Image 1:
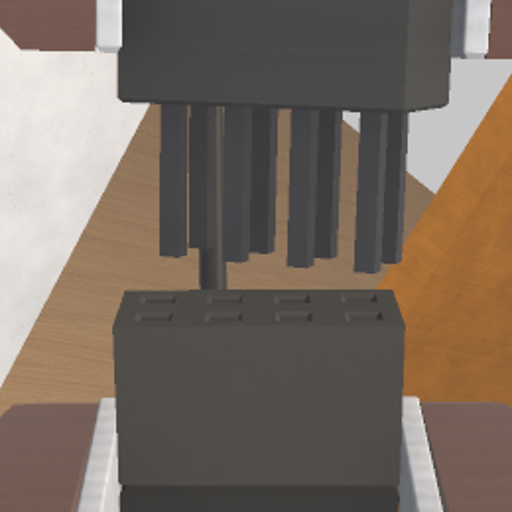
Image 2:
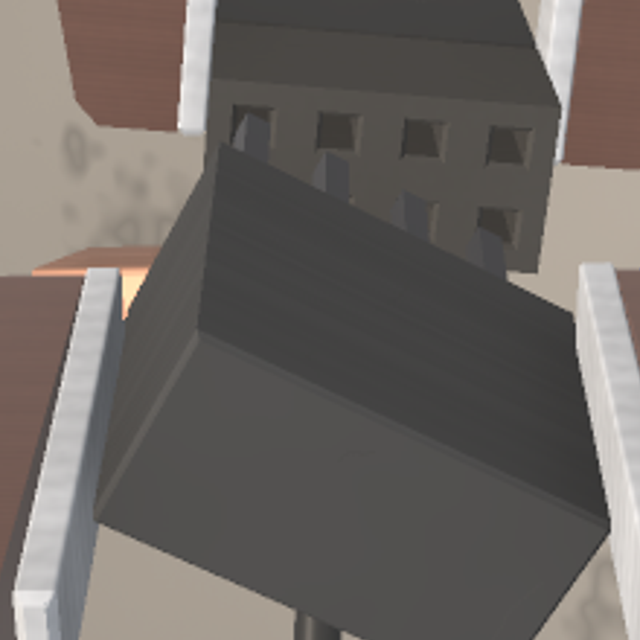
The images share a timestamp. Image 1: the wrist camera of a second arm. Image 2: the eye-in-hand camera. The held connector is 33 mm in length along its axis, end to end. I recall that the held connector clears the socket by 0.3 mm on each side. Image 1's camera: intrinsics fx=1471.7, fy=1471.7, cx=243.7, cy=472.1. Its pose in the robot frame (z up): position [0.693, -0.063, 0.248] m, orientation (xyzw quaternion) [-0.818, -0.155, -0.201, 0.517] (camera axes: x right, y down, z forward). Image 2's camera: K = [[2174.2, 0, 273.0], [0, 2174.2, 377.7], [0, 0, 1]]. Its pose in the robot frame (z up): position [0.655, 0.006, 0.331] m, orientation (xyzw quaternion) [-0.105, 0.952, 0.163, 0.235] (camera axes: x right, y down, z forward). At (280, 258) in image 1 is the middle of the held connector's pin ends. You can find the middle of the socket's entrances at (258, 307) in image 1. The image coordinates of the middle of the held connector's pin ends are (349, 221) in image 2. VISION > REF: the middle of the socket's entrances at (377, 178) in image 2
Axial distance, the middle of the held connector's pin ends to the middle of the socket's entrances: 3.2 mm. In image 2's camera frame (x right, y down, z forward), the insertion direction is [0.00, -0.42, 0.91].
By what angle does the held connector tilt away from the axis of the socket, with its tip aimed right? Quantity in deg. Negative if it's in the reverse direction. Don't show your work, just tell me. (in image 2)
2

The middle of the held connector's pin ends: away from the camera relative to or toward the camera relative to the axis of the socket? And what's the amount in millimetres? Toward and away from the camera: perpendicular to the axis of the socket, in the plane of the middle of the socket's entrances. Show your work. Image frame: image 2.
Image 2: tip at (349, 221), socket at (377, 178)
Image 1: tip at (280, 258), socket at (258, 307)
Let g be the gap along the axis, d the offset away from image 2's camera, and s the offset to the right in image 2
s ≈ -2.0 mm
In image 2 it looks 2.2 mm out along the axis: 0.34 g + 0.94 d + 0.02 s = 2.2
In image 1 it looks 3.6 mm out along the axis: 0.97 g + 0.25 d - 0.05 s = 3.6
Solving: g = 3.3 mm, d = 1.2 mm
=> 1.2 mm away

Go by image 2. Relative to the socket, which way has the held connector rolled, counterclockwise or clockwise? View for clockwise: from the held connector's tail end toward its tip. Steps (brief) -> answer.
Across its tip, its midline runs from (221, 159) to (473, 281)
Matched to the socket, that would run from (206, 208) to (491, 234)
So it's rolled about 22° clockwise
=> clockwise

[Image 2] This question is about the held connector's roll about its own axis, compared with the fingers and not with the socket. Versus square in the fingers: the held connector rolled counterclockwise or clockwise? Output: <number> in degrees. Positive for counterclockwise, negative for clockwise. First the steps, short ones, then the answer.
Across its tip, its midline runs from (221, 159) to (473, 281)
Square in the fingers, that would run from (206, 222) to (492, 219)
So it's rolled about 29° clockwise
=> -29

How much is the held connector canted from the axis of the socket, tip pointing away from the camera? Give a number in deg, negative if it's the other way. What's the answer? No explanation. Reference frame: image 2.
-4

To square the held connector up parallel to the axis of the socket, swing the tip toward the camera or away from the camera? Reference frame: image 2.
away
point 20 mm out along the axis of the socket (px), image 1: (257, 26)
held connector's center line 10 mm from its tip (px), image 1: (284, 121)
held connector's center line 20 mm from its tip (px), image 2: (350, 389)
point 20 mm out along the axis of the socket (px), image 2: (395, 309)
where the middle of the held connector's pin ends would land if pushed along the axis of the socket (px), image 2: (347, 202)
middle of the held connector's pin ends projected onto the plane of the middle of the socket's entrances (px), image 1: (280, 301)
